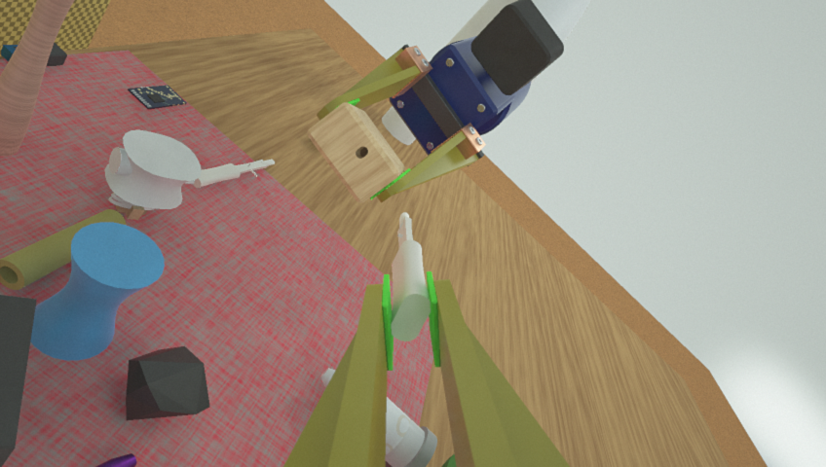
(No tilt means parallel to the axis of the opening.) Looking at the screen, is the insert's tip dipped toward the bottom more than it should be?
No

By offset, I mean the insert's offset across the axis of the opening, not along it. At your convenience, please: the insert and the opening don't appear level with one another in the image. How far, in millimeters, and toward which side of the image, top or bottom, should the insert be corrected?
Toward the top, 28.0 mm

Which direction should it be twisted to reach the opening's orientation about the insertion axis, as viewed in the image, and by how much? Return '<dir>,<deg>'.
clockwise,28

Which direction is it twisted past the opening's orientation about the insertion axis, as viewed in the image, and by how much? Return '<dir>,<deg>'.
counterclockwise,28

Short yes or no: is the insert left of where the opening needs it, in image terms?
No

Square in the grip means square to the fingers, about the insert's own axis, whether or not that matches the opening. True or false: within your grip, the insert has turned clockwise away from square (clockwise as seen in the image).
True

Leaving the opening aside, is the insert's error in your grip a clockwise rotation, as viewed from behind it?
Yes

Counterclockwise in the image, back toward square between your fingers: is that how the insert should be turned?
Yes

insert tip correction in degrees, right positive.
4
